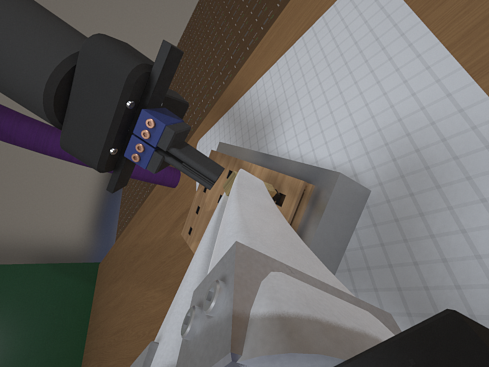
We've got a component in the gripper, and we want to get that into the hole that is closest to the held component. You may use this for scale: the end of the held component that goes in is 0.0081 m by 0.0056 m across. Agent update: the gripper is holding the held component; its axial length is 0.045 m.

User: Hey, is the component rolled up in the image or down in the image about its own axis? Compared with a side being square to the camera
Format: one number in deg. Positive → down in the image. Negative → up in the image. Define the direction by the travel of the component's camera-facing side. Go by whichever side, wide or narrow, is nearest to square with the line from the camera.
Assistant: 34
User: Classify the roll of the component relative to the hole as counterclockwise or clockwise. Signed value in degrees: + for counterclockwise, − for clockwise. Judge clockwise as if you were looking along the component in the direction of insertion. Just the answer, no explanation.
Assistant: -27
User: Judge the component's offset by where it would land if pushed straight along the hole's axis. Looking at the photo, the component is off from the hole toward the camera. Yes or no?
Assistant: No
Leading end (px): (278, 197)
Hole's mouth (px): (280, 199)
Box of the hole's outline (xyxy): [275, 192, 285, 206]
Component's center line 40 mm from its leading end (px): (237, 185)
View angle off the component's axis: 40°
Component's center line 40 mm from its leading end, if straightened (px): (237, 185)
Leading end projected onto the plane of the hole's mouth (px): (278, 197)
